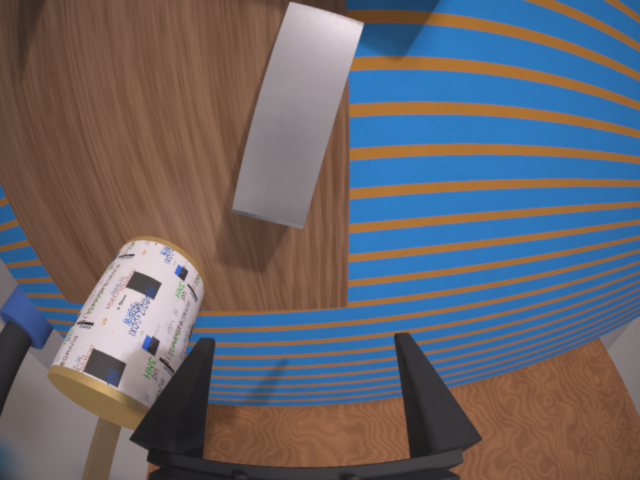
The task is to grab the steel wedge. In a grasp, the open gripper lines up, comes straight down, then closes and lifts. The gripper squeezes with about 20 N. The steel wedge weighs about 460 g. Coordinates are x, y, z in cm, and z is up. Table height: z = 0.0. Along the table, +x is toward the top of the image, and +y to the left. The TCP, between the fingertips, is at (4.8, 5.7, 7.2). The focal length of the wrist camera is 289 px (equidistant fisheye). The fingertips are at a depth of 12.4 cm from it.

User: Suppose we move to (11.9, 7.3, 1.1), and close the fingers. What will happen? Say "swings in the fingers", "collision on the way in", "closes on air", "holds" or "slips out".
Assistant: holds

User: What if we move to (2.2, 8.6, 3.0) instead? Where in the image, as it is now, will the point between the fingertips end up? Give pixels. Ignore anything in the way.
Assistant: (257, 306)

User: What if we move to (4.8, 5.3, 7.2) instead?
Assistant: (311, 340)

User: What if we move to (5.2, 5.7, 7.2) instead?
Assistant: (302, 335)

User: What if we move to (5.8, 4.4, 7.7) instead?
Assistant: (332, 339)
